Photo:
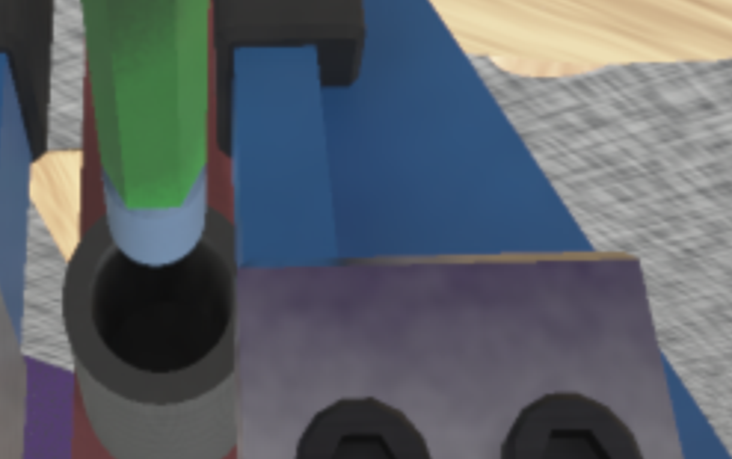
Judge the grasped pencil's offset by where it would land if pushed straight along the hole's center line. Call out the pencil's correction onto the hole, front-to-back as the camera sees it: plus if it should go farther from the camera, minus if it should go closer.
-2 mm
